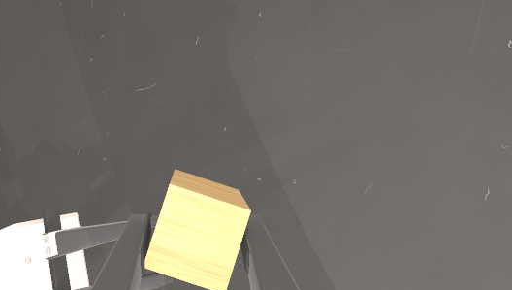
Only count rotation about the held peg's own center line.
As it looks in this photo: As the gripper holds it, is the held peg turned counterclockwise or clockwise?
Clockwise

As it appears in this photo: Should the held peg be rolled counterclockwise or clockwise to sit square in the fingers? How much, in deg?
Counterclockwise, 18.0 degrees

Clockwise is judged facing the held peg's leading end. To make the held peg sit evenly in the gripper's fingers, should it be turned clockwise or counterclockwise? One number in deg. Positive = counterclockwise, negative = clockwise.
-18.0
